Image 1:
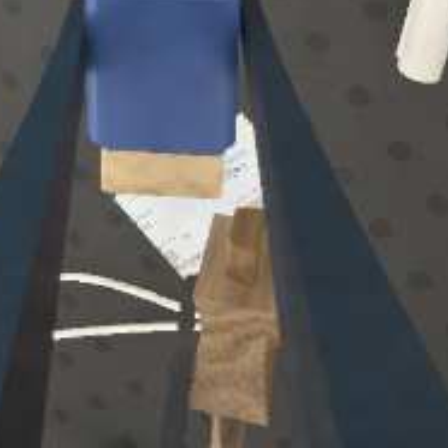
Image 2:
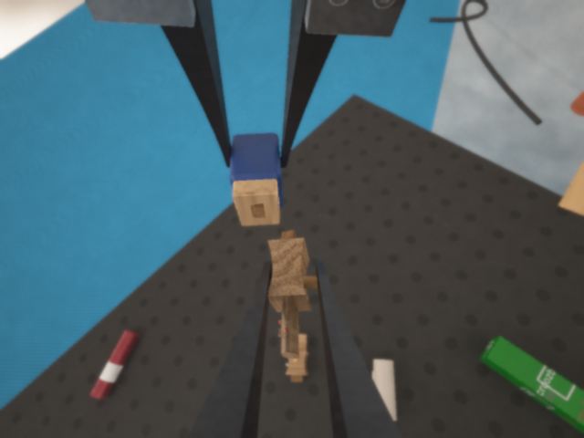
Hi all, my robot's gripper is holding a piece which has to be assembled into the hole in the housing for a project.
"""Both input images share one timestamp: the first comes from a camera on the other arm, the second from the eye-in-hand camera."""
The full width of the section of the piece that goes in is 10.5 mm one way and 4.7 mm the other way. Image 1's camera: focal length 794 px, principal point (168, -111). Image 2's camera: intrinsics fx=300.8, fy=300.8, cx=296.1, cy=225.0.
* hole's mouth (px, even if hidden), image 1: (168, 150)
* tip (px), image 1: (247, 227)
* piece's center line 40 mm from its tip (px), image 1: (227, 441)
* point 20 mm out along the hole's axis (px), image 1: (168, 267)
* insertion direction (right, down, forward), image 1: [0.00, -0.97, -0.26]
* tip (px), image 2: (289, 237)
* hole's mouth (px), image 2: (258, 211)
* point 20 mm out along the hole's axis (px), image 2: (258, 259)
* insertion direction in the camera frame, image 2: [-0.07, -0.87, 0.50]
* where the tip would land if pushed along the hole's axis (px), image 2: (288, 209)
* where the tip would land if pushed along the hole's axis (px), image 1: (249, 155)
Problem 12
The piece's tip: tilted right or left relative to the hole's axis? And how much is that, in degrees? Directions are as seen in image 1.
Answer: right, 3 degrees
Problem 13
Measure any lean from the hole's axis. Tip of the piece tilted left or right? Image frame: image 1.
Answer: Right
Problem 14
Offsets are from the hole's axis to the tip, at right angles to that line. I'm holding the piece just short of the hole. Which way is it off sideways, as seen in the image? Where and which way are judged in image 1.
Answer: Right.
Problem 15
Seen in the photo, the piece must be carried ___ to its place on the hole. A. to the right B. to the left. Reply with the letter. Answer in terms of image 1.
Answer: B
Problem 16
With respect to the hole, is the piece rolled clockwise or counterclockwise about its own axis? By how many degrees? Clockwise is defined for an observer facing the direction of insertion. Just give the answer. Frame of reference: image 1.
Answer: counterclockwise, 7 degrees
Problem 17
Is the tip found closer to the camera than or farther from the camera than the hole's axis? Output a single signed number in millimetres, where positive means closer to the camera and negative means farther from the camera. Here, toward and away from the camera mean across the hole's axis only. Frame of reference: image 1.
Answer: +0.4
